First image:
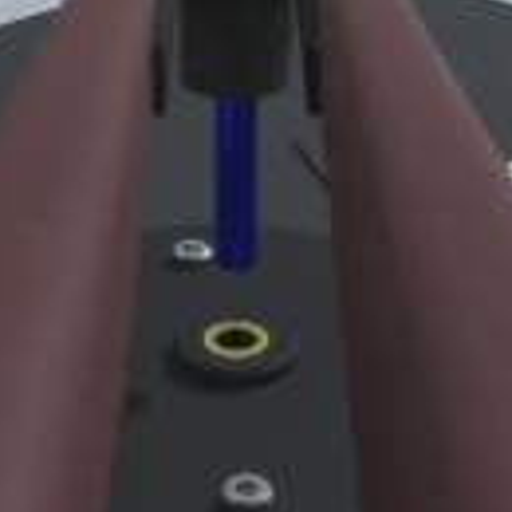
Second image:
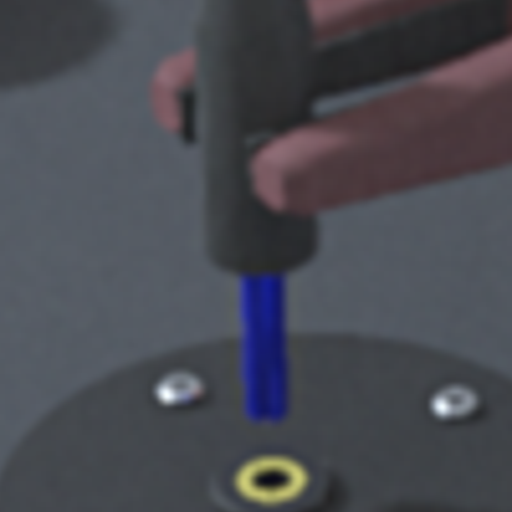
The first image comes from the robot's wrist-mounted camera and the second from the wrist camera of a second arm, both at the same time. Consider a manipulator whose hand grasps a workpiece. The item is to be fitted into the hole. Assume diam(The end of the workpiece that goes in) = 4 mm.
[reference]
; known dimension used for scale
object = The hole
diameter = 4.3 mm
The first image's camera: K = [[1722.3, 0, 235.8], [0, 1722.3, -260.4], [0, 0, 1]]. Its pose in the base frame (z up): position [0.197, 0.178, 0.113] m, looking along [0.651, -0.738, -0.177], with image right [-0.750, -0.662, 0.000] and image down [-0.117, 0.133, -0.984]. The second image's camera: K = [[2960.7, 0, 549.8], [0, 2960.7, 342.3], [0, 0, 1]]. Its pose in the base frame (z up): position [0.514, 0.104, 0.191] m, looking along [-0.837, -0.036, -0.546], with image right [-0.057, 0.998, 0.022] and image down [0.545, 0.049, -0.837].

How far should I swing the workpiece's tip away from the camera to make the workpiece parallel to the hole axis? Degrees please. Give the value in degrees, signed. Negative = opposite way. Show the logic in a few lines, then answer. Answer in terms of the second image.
If it were straight, the workpiece would be seen about 55° from end-on
It's seen about 55° from end-on
Its back end leans 55 - 55 = 0°
=> 0
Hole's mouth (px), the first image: x=236, y=339
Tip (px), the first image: x=236, y=265
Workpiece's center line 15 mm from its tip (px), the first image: x=236, y=110
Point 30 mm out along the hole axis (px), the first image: x=236, y=27
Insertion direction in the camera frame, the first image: [0.00, 0.98, 0.18]
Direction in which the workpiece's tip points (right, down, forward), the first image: [0.00, 0.98, 0.18]
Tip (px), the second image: x=267, y=416
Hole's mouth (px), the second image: x=271, y=480
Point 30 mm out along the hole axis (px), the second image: x=261, y=199
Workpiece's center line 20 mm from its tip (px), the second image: x=261, y=227
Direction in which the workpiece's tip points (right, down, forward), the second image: [-0.02, 0.84, 0.55]
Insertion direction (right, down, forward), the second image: [-0.02, 0.84, 0.55]
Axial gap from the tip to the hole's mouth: 7.2 mm
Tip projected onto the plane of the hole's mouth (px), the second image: x=270, y=480
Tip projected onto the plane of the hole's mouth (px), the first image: x=236, y=338
